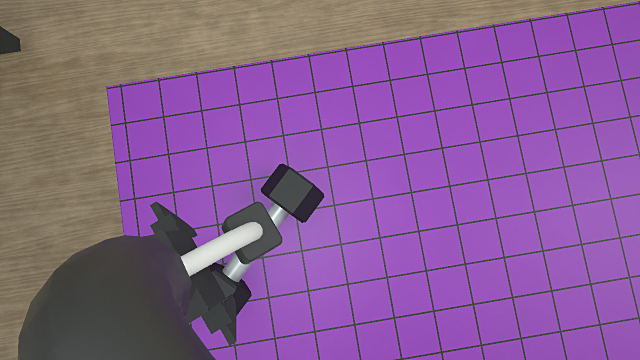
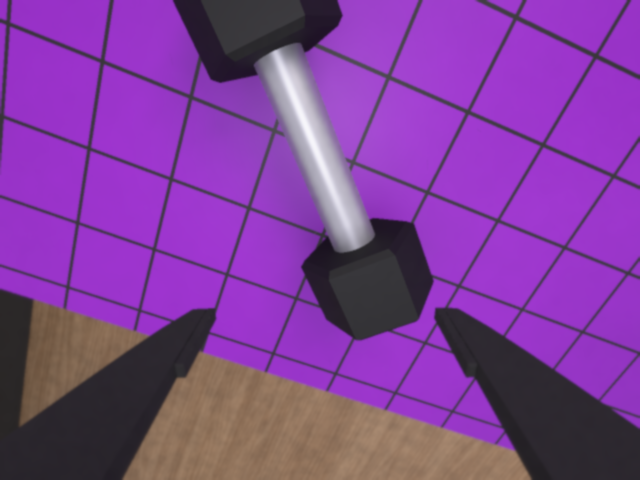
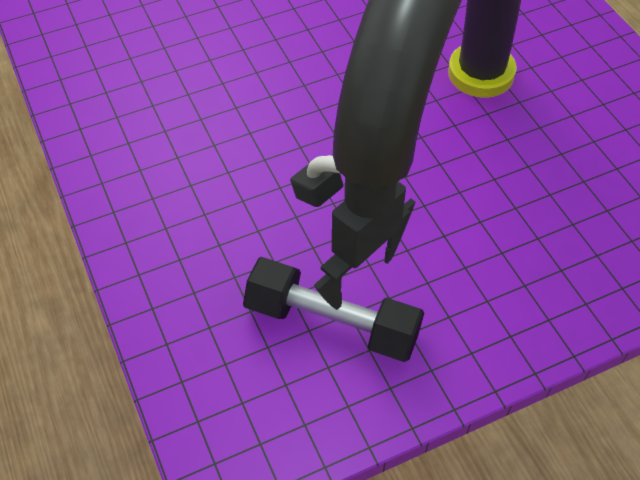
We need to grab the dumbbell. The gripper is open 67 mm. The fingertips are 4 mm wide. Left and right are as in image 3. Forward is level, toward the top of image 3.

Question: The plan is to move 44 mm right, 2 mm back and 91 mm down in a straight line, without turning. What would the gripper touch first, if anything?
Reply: The dumbbell
